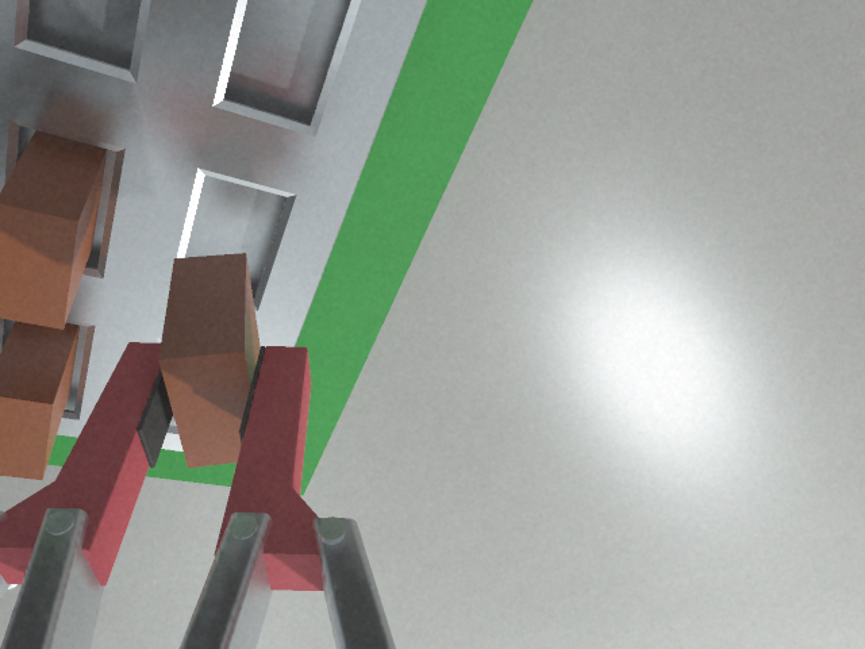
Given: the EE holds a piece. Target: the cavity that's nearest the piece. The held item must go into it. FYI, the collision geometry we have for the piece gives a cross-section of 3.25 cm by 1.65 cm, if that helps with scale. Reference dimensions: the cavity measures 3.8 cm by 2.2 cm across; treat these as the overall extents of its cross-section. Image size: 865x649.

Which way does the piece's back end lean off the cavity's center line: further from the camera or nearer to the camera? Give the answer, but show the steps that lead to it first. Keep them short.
If it were straight, the piece would be seen about 39° from end-on
It's seen about 37° from end-on
Its back end leans 39 - 37 = 2° nearer to the camera, so its leading end points further from the camera
Answer: Nearer

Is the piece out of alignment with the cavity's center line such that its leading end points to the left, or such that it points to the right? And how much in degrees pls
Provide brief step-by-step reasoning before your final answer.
Leading end at (220, 310)
30 mm back along its center line: (215, 393)
If it were straight, that would be at (211, 396)
The difference has a component of 3.6 px to the right
At about 4.76 px/mm, that's 3.6 / 4.76 = 0.8 mm
Its back end leans asin(0.8 / 30) = 2° that way, so its leading end points to the left
Answer: Left, 2°

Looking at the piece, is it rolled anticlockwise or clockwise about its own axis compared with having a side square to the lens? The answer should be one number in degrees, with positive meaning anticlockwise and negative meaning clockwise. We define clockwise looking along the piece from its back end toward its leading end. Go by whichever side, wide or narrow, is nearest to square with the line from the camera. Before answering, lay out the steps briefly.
Across its leading end, its midline runs from (186, 313) to (254, 307)
Square to the camera, that would run from (186, 307) to (254, 312)
So it's rolled about 11° anticlockwise
Answer: 11

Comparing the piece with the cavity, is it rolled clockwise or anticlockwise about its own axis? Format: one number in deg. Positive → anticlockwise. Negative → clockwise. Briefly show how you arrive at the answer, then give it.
Across its leading end, its midline runs from (186, 313) to (254, 307)
Matched to the cavity, that would run from (186, 303) to (253, 316)
So it's rolled about 21° anticlockwise
Answer: 21
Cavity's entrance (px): (230, 245)
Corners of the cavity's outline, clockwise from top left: (204, 176), (287, 198), (253, 304), (177, 288)
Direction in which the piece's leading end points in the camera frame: [-0.18, -0.62, 0.77]
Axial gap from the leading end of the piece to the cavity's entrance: 29.0 mm
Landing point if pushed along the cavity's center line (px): (227, 244)
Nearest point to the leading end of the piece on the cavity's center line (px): (223, 310)
